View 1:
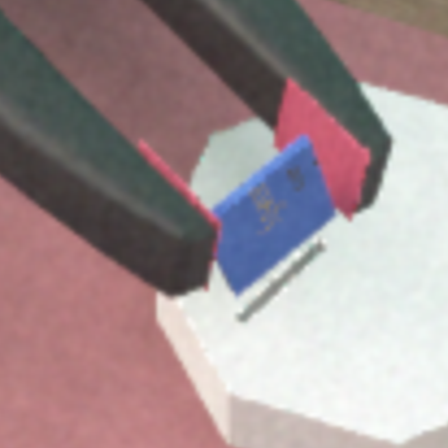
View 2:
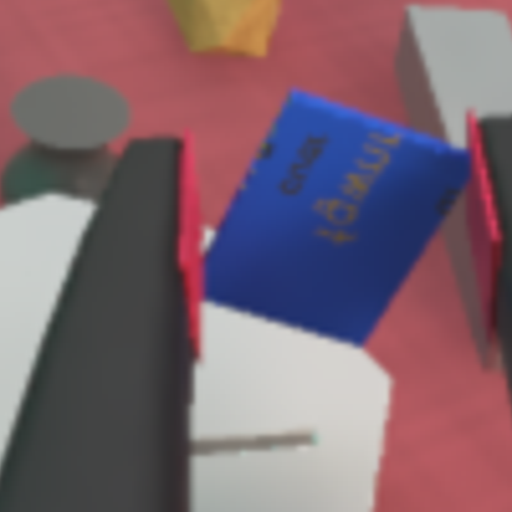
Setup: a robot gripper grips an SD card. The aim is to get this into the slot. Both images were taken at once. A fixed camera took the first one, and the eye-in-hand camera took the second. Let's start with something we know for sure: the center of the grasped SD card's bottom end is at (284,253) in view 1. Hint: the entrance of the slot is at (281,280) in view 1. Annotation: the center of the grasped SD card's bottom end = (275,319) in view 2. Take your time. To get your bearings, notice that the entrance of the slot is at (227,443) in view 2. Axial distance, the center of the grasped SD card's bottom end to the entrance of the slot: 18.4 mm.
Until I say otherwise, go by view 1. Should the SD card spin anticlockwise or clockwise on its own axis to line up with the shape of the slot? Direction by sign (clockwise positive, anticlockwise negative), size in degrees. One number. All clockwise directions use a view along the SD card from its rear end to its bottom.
-11.0
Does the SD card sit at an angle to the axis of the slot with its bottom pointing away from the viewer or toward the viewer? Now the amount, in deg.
away, 12.6 degrees
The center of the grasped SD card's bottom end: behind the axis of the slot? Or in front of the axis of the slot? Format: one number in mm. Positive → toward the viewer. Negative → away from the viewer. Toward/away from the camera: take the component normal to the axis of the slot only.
6.6
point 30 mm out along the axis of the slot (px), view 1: (286,186)
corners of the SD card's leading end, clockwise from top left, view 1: (230,290), (330,208), (337,216), (237,298)
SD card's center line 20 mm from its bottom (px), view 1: (265,209)
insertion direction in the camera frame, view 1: [-0.02, 0.57, 0.82]
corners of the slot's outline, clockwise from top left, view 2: (134,443), (313,429), (318,443), (137,458)
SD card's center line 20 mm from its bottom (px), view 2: (342,202)
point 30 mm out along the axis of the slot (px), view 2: (253,277)
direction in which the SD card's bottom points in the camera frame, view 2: [-0.48, 0.76, 0.44]
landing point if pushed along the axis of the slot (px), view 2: (257,416)
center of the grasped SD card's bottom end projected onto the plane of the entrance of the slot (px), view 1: (281,309)
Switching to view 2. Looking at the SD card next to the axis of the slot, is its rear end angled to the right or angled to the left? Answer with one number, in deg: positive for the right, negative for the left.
15.7
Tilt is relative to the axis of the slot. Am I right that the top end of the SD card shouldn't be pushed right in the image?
Yes
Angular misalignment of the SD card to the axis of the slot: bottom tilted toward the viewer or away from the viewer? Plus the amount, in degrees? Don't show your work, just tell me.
toward, 4.8 degrees
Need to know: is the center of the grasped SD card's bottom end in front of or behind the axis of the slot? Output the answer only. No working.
behind
